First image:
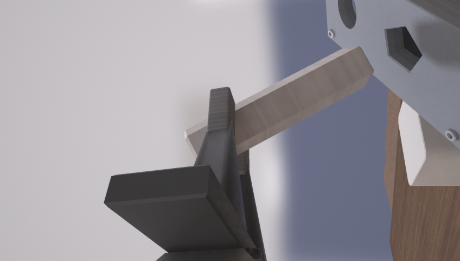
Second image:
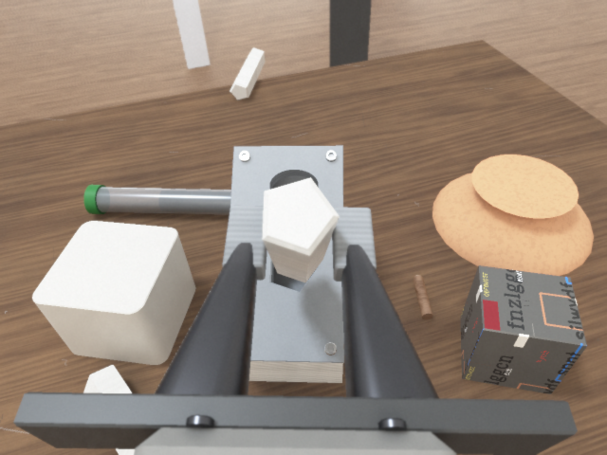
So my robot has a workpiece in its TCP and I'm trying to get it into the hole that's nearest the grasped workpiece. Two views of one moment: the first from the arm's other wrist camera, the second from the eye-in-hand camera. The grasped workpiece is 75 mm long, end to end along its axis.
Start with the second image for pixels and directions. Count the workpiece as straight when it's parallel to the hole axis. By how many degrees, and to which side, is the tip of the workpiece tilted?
4° to the left
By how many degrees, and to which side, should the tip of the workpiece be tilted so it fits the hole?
4° to the right
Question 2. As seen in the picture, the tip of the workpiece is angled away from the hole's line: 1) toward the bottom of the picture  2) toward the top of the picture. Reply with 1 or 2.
2
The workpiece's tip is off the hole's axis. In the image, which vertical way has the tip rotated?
Up
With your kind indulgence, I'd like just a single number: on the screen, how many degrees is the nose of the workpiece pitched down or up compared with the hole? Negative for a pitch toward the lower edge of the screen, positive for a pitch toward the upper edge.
+2°
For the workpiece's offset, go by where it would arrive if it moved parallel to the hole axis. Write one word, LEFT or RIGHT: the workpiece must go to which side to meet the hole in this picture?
LEFT
